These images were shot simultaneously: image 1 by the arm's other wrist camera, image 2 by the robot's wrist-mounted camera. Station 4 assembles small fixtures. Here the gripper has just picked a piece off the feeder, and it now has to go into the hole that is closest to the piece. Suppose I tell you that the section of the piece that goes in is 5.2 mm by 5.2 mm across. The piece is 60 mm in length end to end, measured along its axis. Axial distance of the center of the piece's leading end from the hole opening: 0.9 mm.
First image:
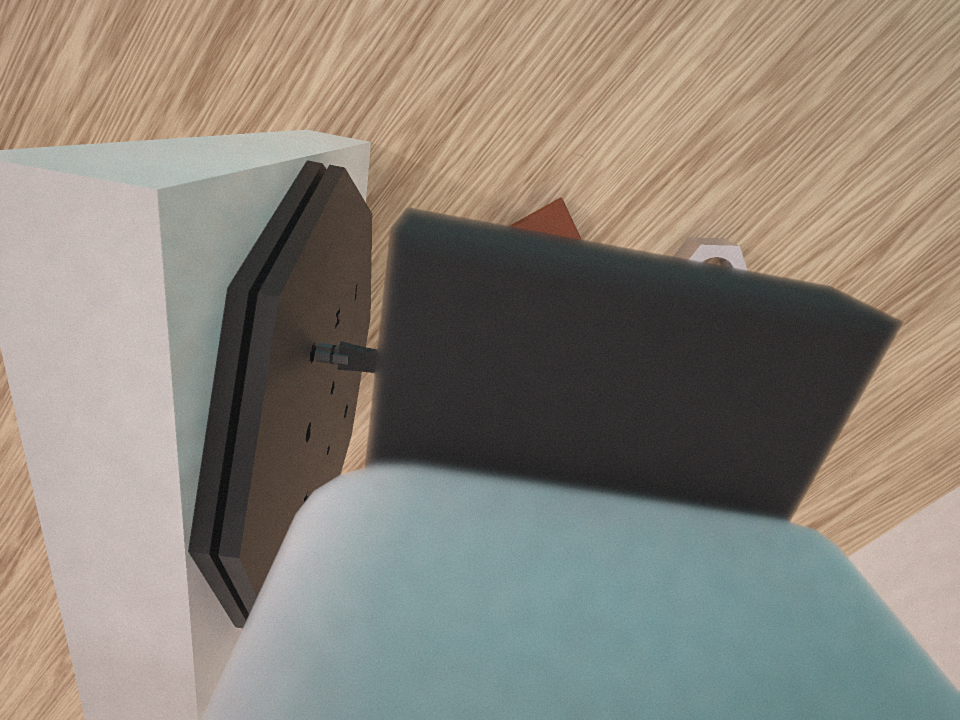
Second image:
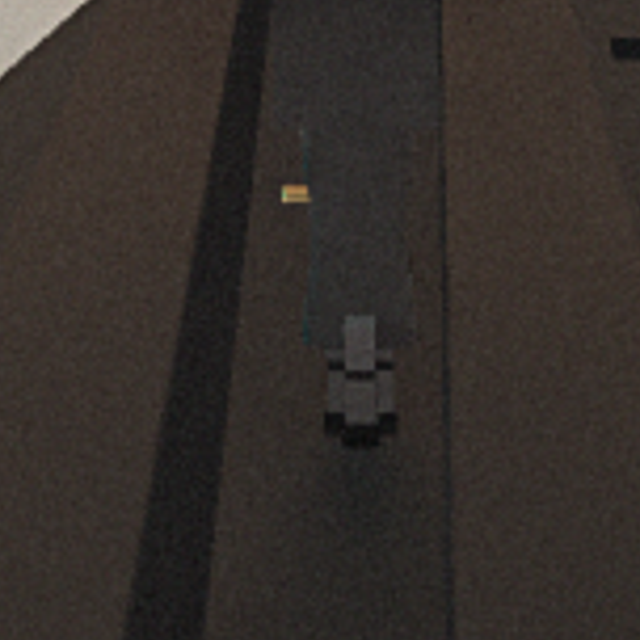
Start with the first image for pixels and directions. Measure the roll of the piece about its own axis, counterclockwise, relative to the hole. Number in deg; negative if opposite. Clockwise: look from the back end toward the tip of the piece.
0
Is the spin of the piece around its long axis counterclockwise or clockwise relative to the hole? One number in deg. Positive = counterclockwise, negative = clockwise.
0
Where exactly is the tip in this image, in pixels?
[317, 351]
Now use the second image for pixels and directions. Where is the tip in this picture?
[361, 403]
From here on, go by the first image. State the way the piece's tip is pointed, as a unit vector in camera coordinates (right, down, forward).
[-0.98, -0.16, -0.08]
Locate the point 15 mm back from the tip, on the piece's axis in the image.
[368, 360]
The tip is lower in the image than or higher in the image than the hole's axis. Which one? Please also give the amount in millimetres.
higher, 0.6 mm
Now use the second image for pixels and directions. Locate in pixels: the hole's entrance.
[361, 422]
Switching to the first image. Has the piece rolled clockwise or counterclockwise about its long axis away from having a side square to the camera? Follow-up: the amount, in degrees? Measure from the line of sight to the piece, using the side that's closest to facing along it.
counterclockwise, 27°
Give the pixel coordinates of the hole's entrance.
[312, 353]
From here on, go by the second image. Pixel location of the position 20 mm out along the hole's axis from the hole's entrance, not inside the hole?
[358, 213]
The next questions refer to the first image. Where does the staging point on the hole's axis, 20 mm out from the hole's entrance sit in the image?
[381, 364]
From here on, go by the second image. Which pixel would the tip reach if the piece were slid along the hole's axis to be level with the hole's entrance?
[361, 411]
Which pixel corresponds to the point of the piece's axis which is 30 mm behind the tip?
[356, 81]
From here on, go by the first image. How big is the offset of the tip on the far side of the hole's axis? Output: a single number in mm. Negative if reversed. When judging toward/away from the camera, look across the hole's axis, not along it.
1.2
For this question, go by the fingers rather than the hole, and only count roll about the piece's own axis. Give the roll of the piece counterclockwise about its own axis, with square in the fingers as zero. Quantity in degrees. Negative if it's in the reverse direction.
0
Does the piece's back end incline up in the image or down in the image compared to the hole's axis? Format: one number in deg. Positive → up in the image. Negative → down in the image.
0
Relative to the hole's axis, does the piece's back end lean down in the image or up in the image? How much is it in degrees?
0°
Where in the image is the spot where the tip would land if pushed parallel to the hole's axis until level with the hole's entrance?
[314, 351]
